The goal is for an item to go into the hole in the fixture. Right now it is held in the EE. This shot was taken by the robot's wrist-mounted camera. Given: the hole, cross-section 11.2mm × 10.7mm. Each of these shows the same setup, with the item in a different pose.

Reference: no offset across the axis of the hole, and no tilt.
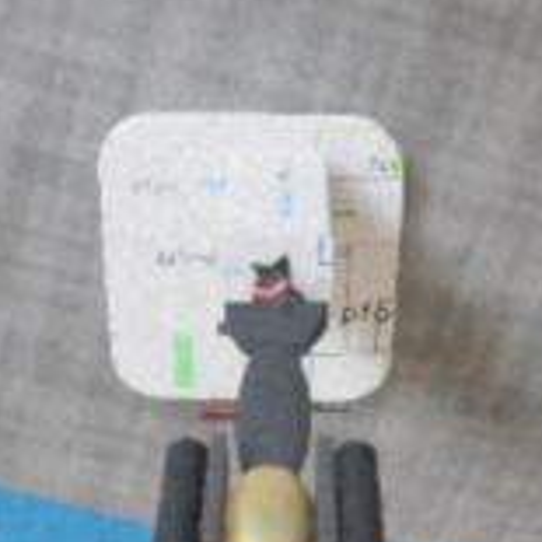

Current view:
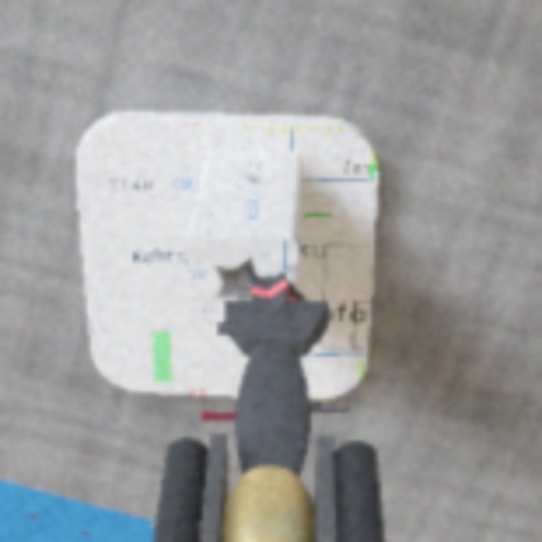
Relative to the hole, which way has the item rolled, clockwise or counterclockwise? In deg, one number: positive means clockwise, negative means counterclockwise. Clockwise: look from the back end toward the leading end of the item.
0

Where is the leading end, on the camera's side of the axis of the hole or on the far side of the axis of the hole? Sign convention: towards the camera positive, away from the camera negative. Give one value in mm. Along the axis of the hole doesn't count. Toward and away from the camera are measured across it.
1.4

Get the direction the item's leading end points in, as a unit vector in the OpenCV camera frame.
[0.03, -0.39, 0.92]

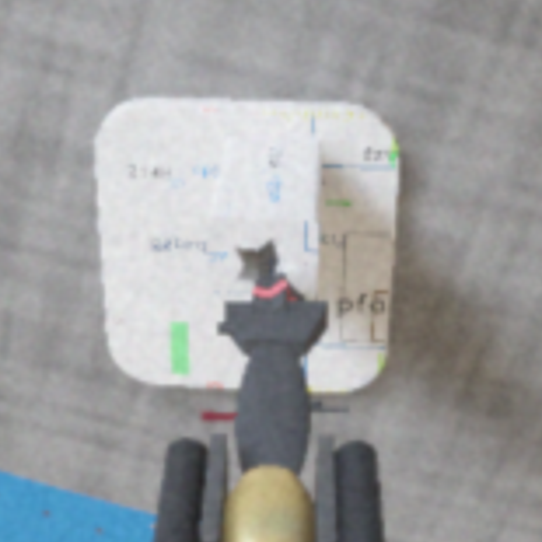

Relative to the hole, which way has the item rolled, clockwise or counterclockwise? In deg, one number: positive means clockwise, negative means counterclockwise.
0

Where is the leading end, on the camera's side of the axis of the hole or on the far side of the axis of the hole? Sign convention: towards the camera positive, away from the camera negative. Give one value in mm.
-2.3

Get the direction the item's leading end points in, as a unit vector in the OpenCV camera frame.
[0.03, -0.39, 0.92]

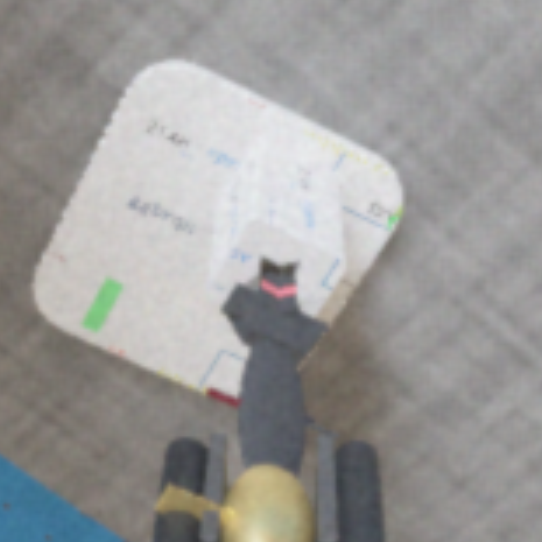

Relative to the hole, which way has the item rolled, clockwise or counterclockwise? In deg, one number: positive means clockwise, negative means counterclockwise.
0

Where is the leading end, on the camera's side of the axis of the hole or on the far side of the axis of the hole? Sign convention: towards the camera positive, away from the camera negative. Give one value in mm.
0.0

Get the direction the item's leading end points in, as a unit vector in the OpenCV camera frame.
[0.04, -0.38, 0.92]

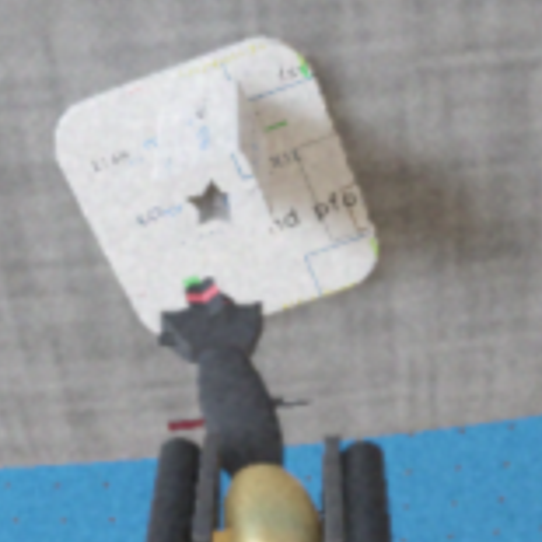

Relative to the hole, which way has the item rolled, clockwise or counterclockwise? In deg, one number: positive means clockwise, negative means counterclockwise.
21

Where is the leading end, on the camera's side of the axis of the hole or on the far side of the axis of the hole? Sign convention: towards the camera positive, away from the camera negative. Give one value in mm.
0.1

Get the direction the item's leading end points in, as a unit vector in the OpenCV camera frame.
[-0.18, -0.36, 0.91]

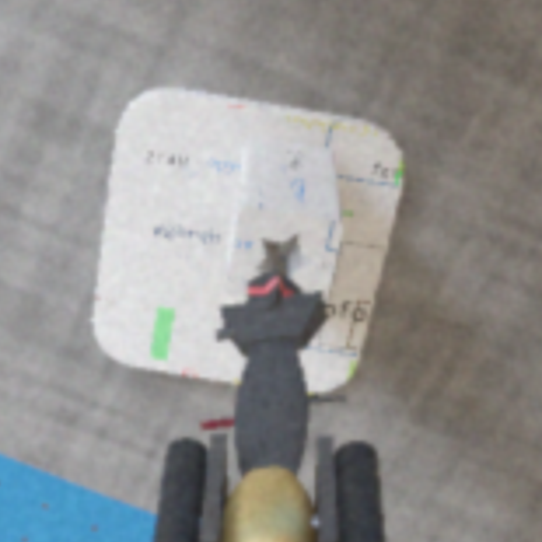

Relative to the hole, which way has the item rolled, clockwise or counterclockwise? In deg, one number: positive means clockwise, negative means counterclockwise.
-21

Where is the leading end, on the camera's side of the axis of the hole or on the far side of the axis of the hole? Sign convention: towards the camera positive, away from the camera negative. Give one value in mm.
2.0

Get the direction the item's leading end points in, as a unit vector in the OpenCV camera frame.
[0.03, -0.40, 0.92]

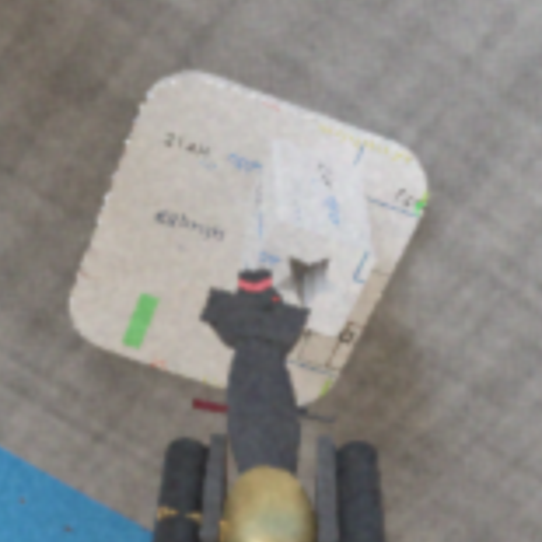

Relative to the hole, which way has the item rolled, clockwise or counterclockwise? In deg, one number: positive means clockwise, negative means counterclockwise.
-6

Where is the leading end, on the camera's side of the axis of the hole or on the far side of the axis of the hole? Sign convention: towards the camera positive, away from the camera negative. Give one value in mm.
1.3

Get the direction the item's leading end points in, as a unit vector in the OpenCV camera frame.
[-0.03, -0.40, 0.91]

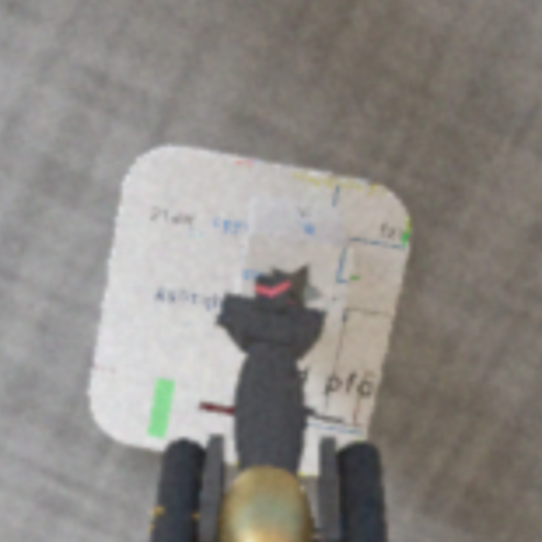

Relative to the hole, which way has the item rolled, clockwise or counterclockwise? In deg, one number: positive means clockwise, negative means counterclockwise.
1

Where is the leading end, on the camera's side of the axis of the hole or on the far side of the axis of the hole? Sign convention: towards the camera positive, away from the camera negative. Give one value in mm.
3.2

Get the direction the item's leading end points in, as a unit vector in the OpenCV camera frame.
[0.03, -0.39, 0.92]
